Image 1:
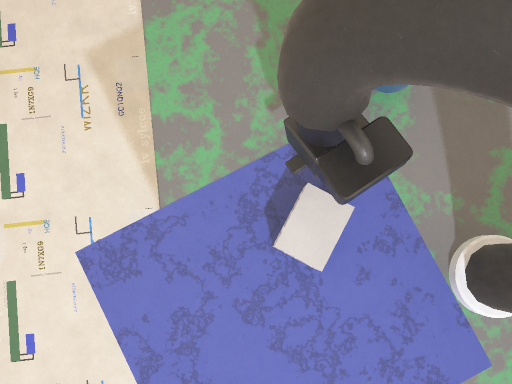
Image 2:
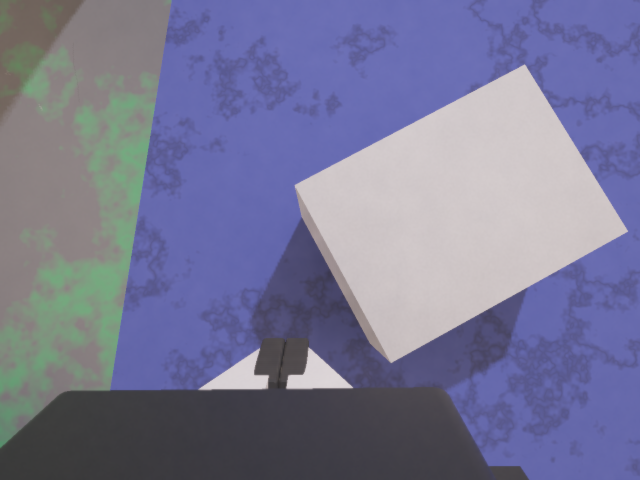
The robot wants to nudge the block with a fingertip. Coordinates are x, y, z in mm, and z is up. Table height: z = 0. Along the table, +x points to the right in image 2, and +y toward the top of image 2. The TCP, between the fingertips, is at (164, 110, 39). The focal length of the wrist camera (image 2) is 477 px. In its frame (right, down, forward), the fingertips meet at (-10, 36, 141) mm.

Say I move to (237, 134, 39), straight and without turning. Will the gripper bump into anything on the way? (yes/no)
yes

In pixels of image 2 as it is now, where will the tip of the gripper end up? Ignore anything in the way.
(530, 277)

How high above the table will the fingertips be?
39 mm
